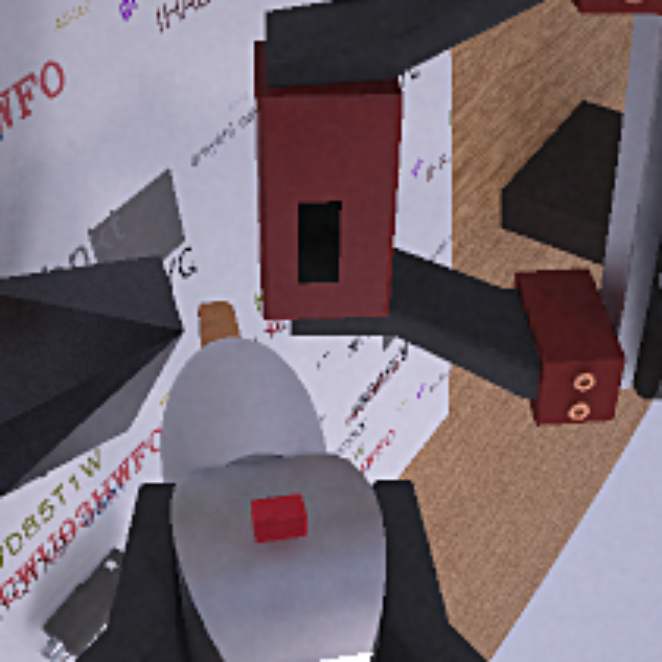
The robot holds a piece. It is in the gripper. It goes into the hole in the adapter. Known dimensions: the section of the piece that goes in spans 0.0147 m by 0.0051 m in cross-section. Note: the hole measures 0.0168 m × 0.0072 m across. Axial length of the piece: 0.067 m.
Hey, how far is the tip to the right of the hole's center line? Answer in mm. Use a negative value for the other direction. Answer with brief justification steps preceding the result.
Tip at (214, 328), hole at (319, 243)
Gap along the axis ≈ 23.2 mm
Pushed straight in, it lands at (213, 242)
Its miss has a component of 104.9 px to the left
Scale that way ≈ 5.91 px/mm
Offset = 104.9 / 5.91 = 17.7 mm
Final answer: -17.7
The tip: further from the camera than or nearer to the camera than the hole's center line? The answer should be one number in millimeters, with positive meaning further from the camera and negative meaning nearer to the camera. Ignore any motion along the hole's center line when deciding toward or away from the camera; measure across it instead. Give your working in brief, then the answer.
Tip at (214, 328), hole at (319, 243)
Gap along the axis ≈ 23.2 mm
Pushed straight in, it lands at (213, 242)
Its miss has a component of 8.0 px nearer to the camera
Scale that way ≈ 4.85 px/mm
Offset = 8.0 / 4.85 = 1.6 mm
Final answer: -1.6
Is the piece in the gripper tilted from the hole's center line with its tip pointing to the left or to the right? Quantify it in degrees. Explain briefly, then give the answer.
Tip at (214, 328)
50 mm back along its center line: (272, 593)
If it were straight, that would be at (215, 599)
The difference has a component of 57.3 px to the right
At about 8.51 px/mm, that's 57.3 / 8.51 = 6.7 mm
Its tail end leans asin(6.7 / 50) = 8° that way, so its tip points to the left
Final answer: Left, 8°
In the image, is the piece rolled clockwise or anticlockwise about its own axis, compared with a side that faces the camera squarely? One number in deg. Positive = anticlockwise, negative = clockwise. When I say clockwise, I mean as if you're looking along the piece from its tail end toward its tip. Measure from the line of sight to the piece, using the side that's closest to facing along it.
-7
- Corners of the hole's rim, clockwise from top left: (298, 202), (341, 201), (338, 282), (297, 283)
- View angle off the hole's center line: 35°
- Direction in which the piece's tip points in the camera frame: [-0.17, -0.69, 0.70]
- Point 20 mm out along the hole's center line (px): (329, 316)
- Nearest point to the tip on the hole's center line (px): (331, 329)
